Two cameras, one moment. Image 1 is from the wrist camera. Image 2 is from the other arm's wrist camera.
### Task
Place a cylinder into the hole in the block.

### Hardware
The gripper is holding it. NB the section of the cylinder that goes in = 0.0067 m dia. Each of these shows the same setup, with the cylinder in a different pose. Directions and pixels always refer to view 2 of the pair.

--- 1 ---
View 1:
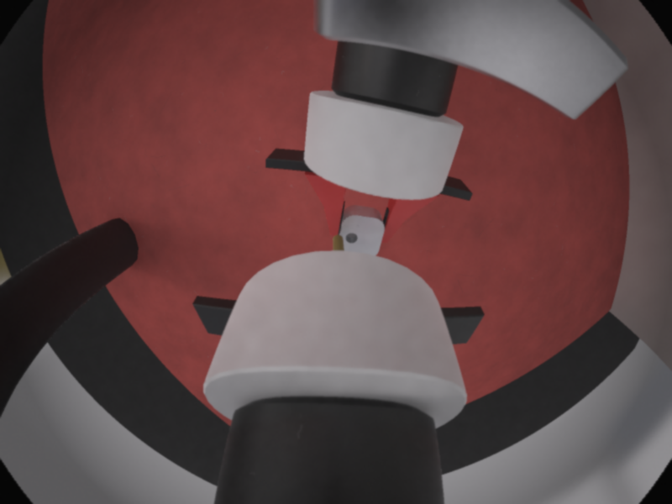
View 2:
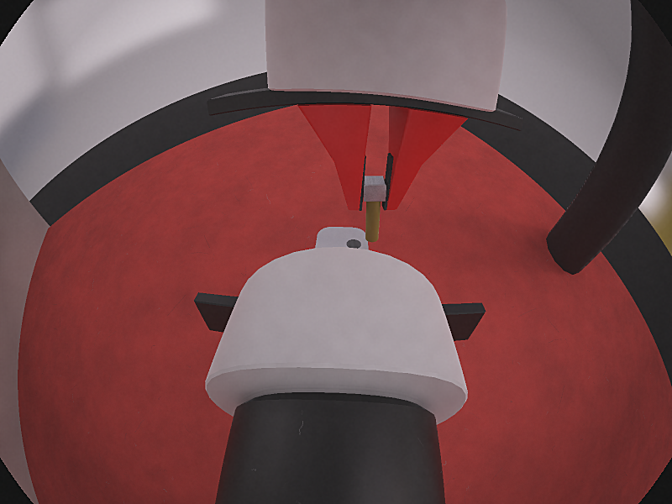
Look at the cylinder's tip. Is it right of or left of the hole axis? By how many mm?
9.0 mm right
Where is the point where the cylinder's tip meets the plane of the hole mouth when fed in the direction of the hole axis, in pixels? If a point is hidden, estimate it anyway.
[370, 245]
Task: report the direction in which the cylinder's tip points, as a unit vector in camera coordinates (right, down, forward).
[0.05, 0.75, 0.66]

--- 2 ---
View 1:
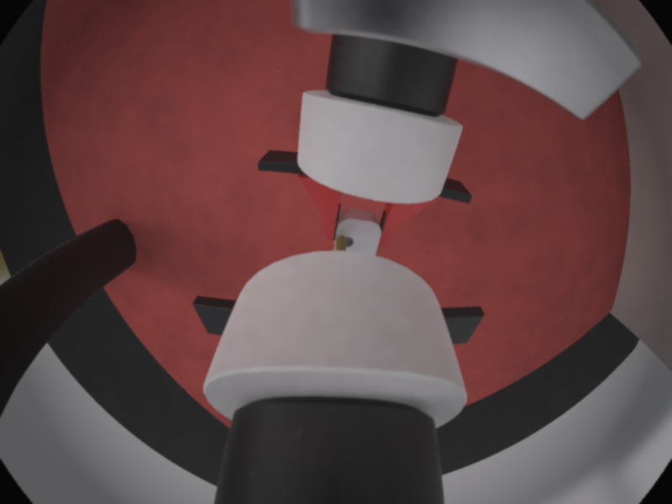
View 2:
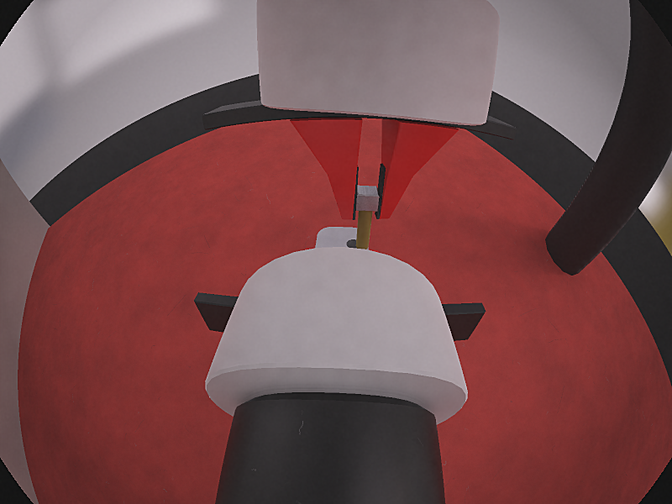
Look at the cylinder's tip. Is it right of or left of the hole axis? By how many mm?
4.5 mm right
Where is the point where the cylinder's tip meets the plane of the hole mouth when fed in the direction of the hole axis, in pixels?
[362, 246]
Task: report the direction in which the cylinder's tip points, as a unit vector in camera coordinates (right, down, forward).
[-0.01, 0.75, 0.66]

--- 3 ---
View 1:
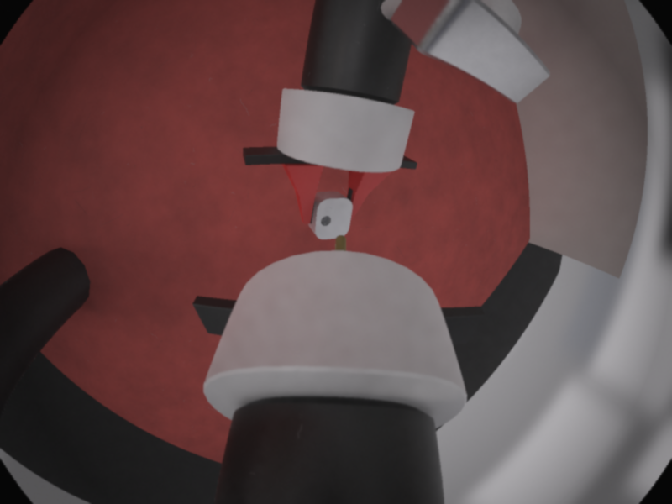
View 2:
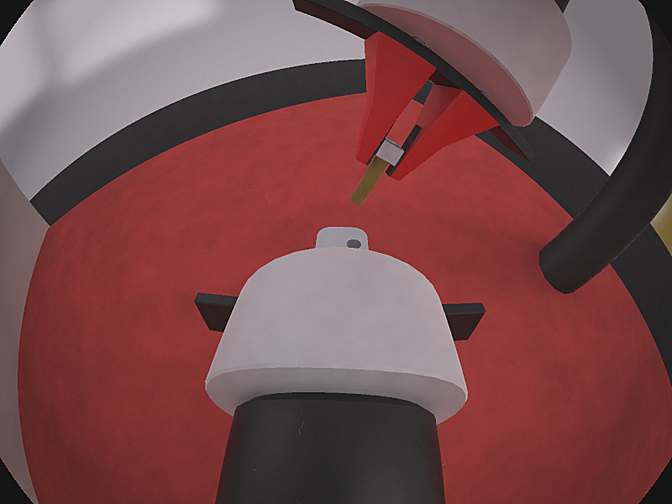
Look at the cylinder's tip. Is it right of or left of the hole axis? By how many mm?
0.2 mm left
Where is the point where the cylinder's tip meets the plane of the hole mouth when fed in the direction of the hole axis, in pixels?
[353, 242]
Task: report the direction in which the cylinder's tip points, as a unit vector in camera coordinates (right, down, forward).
[-0.45, 0.70, 0.55]

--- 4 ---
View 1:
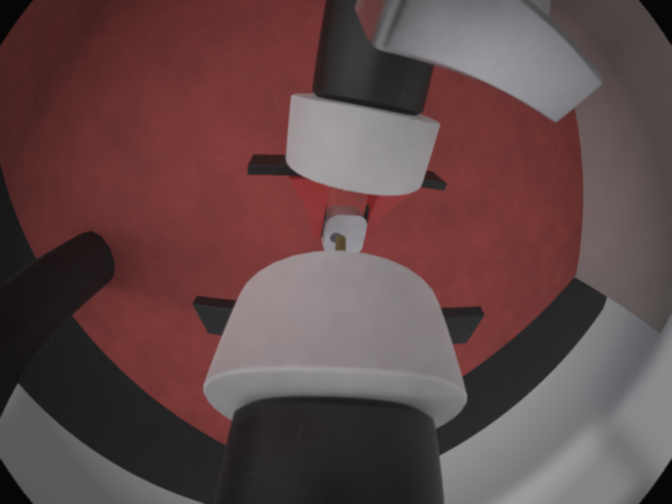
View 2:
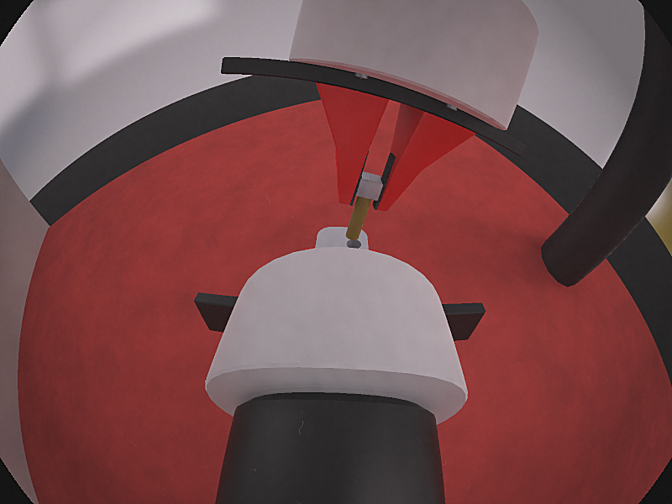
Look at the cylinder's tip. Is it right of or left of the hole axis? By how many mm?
1.2 mm left
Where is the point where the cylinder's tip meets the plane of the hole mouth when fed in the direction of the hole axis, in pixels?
[351, 248]
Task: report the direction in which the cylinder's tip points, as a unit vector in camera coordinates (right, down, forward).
[-0.22, 0.74, 0.63]

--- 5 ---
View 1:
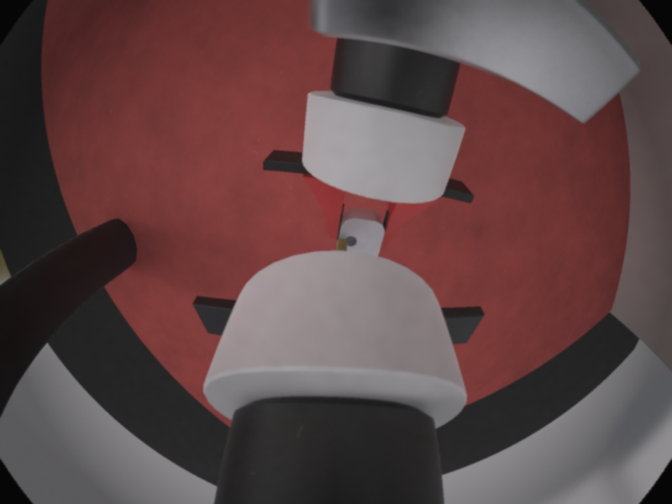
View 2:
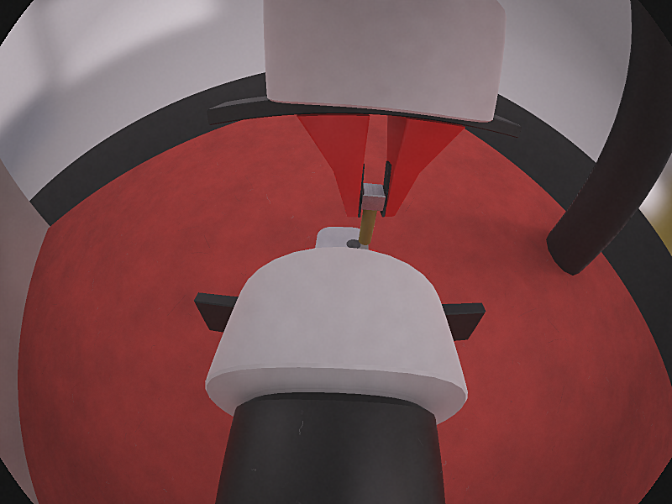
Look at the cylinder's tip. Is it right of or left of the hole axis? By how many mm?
5.5 mm right
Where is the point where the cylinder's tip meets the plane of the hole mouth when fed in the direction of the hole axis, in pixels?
[364, 243]
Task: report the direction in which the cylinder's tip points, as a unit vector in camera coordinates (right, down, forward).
[-0.04, 0.66, 0.75]
